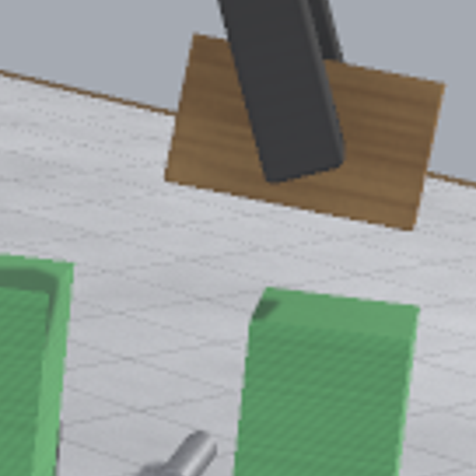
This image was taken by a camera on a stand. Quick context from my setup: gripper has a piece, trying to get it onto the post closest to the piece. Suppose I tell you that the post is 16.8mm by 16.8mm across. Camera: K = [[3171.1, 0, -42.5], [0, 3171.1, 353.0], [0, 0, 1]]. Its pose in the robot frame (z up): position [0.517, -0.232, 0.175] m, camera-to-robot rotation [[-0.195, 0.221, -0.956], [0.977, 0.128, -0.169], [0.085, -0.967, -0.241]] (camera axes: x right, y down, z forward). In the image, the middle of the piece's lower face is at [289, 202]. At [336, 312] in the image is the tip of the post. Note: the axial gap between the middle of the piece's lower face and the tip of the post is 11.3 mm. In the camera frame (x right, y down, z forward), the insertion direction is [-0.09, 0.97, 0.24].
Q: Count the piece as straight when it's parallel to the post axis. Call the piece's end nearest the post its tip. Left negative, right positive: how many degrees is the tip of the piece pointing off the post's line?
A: -5°
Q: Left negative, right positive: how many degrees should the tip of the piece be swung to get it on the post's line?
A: 5°
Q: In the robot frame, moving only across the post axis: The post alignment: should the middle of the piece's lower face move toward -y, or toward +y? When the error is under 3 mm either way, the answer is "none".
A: +y
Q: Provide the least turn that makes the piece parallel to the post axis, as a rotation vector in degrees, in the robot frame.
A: [5, 9, 0]
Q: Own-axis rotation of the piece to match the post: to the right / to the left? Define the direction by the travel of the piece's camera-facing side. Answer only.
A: Left
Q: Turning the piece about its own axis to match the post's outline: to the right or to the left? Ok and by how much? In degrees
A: Left, 3°
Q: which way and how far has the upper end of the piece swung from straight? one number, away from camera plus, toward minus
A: +8°
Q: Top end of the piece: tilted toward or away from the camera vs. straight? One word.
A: away
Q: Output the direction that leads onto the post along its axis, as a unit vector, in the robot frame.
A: [0.00, 0.00, -1.00]
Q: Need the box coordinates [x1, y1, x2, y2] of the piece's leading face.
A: [162, 173, 414, 232]
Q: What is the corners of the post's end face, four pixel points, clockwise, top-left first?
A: [266, 286], [419, 306], [410, 339], [249, 319]
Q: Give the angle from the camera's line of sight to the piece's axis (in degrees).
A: 88°
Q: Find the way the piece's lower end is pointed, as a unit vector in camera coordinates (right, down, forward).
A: [-0.20, 0.97, 0.11]
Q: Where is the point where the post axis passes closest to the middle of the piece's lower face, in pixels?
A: [348, 208]
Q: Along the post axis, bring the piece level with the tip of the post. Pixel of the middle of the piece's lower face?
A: [277, 305]
